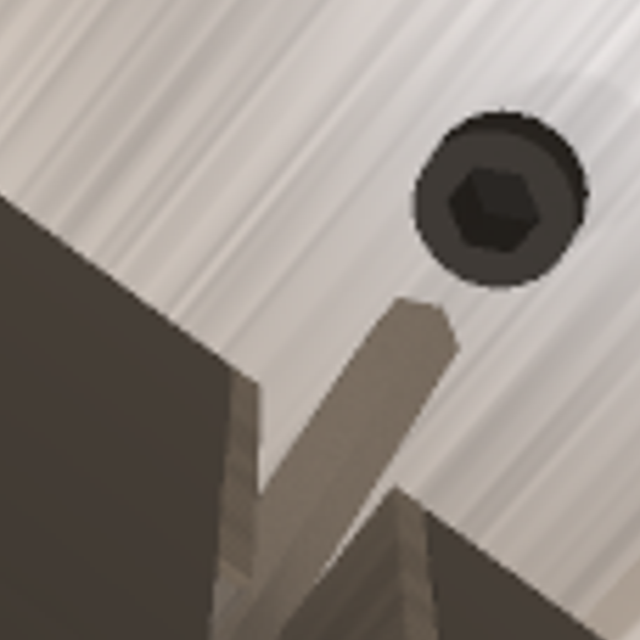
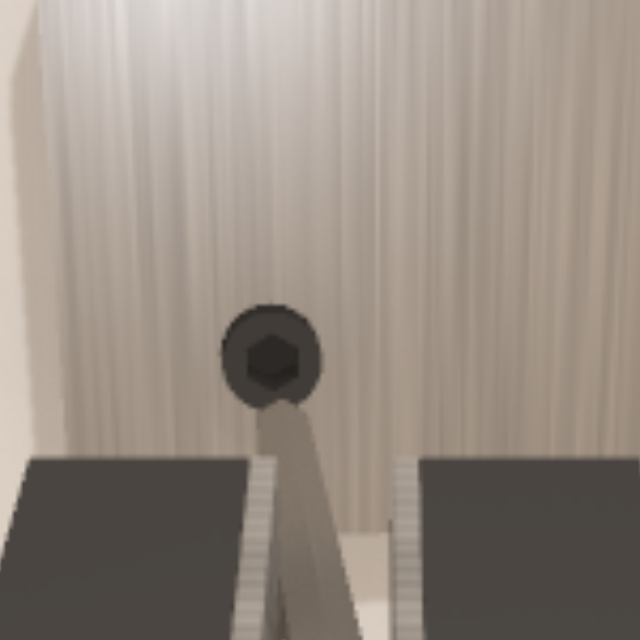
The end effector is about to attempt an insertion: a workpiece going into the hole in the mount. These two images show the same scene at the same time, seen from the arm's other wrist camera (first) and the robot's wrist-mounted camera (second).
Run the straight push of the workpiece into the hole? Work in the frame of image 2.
Yes. It's lined up and straight, so slide it straight in.
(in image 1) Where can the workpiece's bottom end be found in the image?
[416, 336]
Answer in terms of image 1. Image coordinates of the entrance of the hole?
[493, 210]
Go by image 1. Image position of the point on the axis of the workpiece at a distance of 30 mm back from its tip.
[273, 558]
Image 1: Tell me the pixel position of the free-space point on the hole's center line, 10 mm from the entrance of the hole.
[457, 266]
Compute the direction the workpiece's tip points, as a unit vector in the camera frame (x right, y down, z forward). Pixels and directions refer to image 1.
[0.25, -0.32, 0.92]
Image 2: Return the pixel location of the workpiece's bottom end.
[281, 425]
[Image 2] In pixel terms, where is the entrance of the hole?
[272, 362]
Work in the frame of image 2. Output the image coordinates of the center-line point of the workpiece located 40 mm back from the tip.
[313, 591]
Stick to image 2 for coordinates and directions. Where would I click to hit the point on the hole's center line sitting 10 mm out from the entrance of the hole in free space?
[277, 388]
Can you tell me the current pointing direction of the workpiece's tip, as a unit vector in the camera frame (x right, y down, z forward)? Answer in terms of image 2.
[-0.10, -0.36, 0.93]
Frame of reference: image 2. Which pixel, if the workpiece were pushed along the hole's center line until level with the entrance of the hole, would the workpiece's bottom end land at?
[270, 365]
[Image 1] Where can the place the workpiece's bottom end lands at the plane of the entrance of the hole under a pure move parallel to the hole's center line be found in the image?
[498, 209]
